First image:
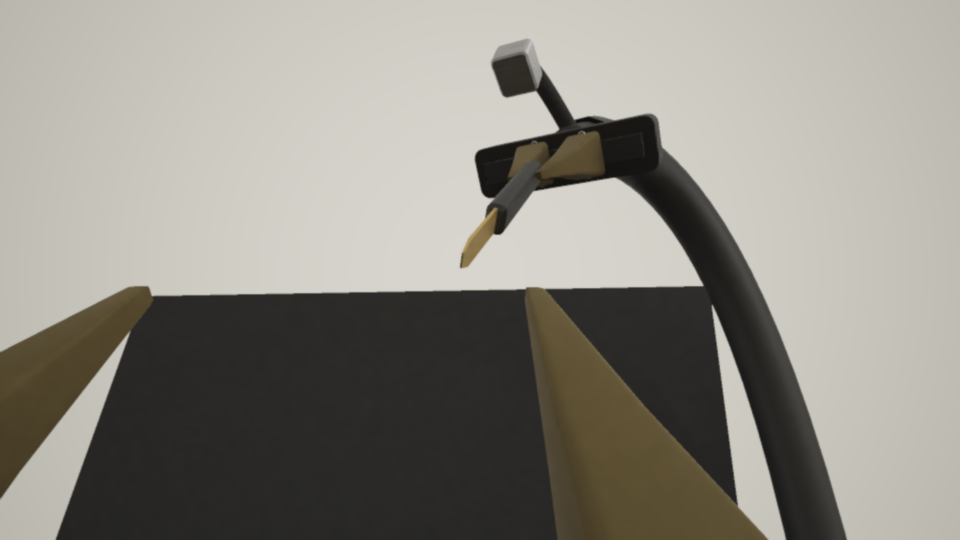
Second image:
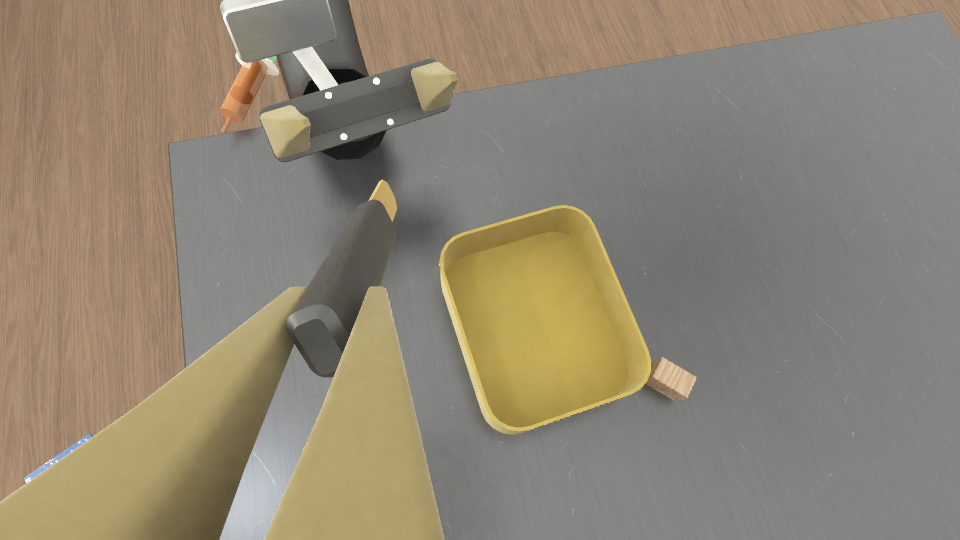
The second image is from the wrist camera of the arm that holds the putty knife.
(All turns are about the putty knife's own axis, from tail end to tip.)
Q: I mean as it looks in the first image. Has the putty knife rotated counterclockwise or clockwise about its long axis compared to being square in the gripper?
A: clockwise

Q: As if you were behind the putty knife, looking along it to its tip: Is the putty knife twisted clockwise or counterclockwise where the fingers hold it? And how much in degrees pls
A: 24° counterclockwise

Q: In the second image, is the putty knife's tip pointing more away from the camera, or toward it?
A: away
